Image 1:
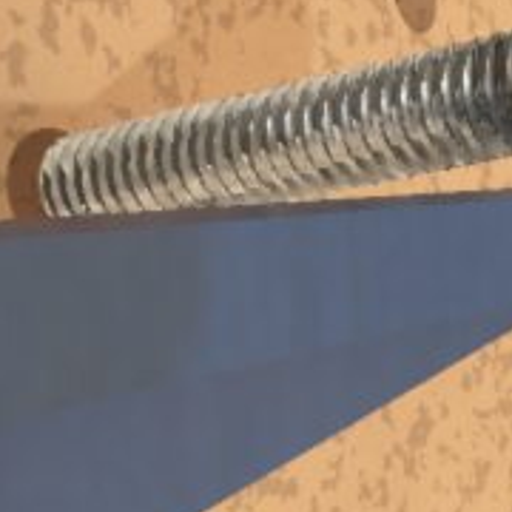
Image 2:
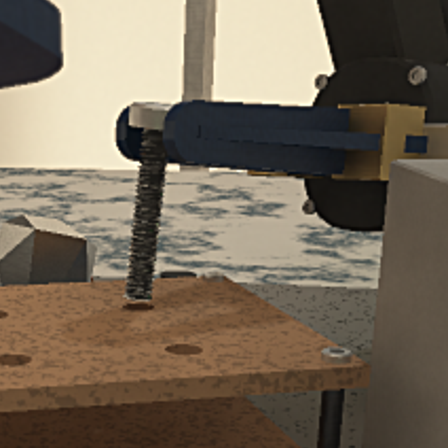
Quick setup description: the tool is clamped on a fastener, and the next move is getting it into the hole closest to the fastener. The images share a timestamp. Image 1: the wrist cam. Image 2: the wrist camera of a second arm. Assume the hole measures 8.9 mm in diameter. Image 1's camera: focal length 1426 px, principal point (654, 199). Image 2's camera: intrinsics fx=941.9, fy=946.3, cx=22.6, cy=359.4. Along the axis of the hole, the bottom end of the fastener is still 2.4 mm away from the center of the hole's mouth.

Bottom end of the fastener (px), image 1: (78, 188)
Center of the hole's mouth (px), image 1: (54, 187)
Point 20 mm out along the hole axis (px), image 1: (276, 161)
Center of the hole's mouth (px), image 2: (138, 307)
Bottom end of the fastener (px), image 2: (137, 298)
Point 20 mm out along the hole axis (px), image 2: (139, 234)
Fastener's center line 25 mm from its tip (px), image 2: (148, 207)
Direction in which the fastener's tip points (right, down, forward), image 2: [-0.07, 0.94, 0.33]
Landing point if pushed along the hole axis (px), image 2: (137, 306)
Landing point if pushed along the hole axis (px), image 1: (54, 191)
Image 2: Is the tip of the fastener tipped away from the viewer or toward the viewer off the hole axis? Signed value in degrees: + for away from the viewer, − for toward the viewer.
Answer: +1.1
